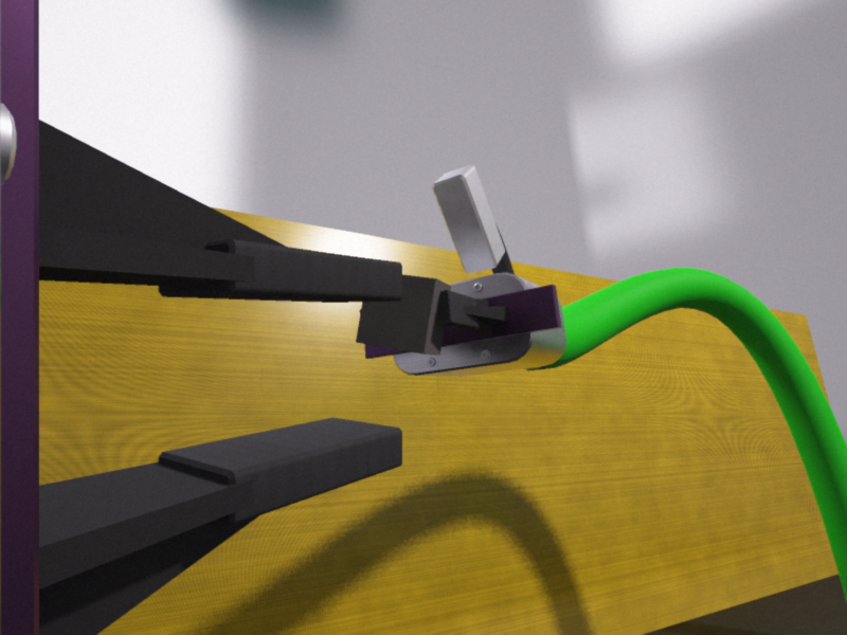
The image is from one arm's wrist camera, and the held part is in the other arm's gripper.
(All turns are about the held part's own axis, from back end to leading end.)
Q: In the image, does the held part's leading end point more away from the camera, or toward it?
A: Toward

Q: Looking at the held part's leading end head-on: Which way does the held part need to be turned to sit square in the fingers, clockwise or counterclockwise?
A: Counterclockwise

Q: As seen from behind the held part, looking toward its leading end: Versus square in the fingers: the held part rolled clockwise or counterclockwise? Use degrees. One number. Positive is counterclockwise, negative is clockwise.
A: 17
